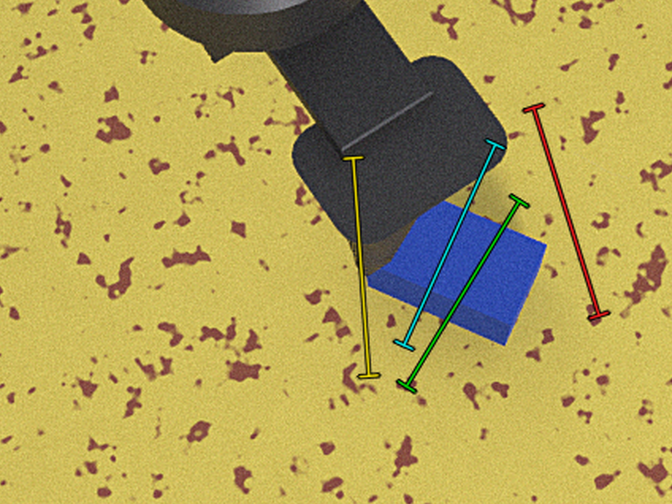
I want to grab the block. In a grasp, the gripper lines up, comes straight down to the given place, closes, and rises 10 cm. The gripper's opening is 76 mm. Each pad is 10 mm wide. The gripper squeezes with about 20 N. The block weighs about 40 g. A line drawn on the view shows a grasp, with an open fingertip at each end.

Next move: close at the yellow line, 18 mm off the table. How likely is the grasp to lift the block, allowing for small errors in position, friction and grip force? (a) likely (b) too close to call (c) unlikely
c
